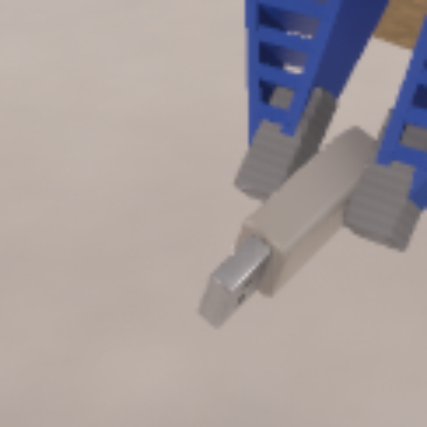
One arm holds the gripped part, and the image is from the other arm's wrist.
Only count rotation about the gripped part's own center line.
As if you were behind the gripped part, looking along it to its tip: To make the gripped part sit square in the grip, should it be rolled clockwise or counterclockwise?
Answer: clockwise
